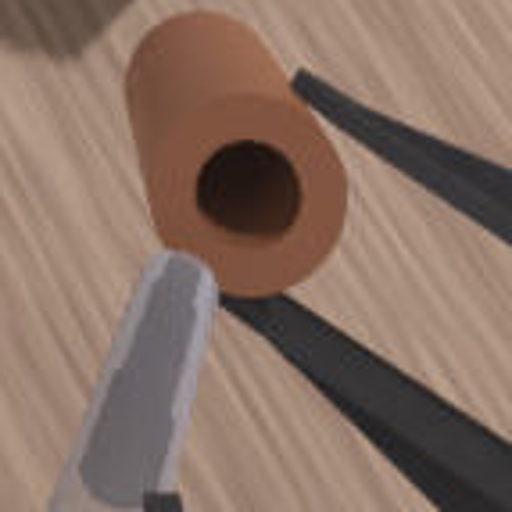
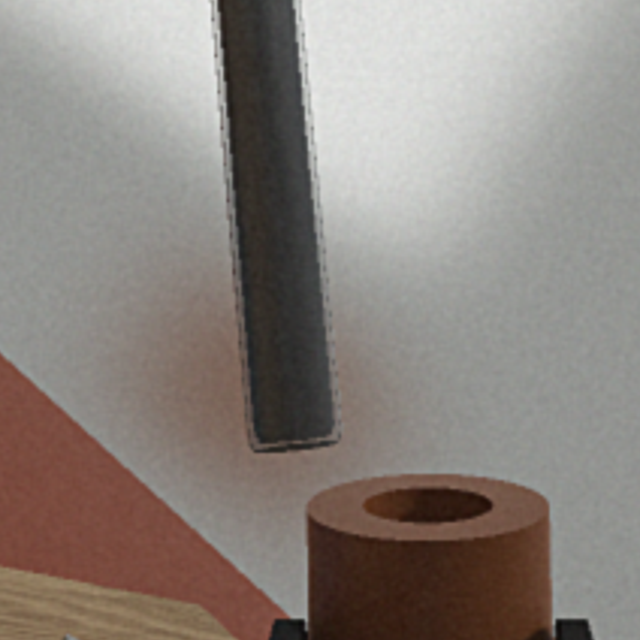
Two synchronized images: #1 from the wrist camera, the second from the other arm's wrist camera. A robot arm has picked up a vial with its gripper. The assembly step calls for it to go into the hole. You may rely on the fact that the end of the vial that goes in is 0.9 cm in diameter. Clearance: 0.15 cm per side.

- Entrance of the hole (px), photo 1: (248, 194)
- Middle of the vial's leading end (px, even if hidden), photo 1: (177, 289)
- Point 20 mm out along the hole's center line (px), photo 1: (269, 243)
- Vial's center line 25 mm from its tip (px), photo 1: (153, 365)
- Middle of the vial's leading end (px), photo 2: (296, 447)
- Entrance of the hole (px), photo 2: (427, 504)
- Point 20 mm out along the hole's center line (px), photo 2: (423, 283)
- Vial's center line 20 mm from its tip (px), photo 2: (276, 230)
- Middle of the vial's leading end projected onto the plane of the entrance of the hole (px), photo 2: (296, 499)
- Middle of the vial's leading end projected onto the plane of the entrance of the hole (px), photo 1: (173, 276)
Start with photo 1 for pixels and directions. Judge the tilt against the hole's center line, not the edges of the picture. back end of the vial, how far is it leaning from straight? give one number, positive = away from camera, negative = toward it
-3.1°
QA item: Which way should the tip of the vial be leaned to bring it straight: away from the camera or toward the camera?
The tip should be leaned 3.1° toward the camera.
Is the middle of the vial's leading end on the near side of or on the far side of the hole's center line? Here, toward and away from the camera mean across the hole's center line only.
Far side
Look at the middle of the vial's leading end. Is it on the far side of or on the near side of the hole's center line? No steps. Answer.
Far side
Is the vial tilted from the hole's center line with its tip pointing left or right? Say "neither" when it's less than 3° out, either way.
Right
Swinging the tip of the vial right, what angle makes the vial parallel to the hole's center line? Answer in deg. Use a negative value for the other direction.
-9.1
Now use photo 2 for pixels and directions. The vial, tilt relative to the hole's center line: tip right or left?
Right
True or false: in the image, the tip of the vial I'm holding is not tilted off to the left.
True
